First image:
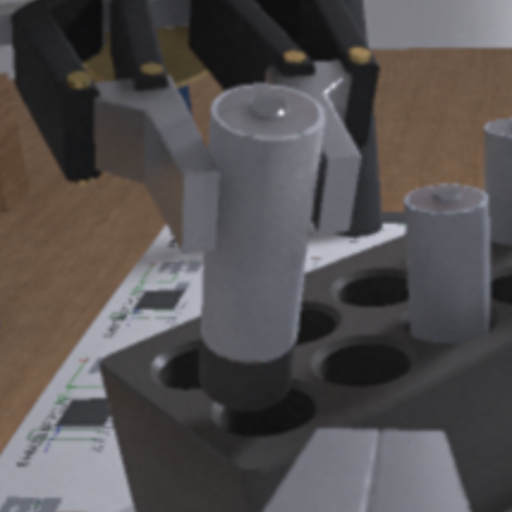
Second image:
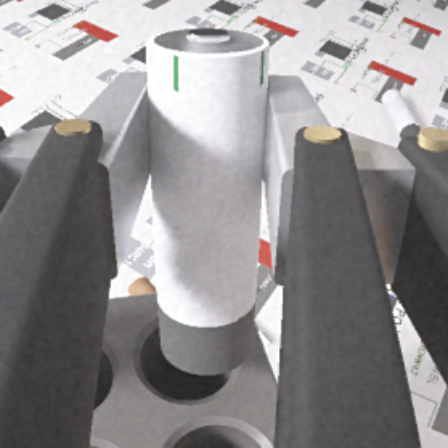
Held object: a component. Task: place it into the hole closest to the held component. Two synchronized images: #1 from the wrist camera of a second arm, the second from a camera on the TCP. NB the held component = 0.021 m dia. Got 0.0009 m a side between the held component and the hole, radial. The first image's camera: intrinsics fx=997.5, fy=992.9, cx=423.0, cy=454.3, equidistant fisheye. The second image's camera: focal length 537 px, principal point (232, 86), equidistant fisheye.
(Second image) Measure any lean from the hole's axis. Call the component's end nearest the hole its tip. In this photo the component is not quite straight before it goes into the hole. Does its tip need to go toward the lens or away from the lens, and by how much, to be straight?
Away from the lens, 17°
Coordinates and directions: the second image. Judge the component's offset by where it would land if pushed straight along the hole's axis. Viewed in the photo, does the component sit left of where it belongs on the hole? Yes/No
No
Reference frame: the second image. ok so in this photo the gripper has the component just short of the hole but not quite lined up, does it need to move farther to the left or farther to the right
farther to the left
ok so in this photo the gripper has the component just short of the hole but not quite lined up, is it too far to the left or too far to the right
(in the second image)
too far to the right
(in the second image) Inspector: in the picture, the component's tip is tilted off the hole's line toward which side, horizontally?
Right
